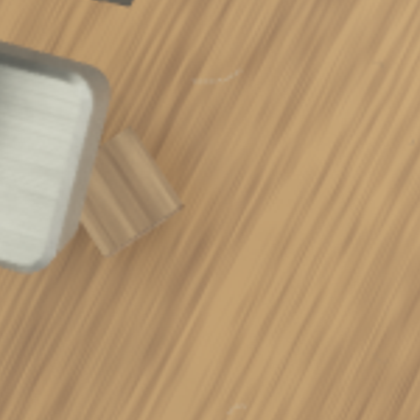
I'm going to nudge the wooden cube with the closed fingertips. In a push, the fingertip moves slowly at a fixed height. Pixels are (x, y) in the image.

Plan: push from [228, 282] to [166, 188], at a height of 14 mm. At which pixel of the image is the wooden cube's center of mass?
[119, 193]

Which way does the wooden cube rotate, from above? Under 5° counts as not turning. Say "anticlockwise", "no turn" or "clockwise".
anticlockwise
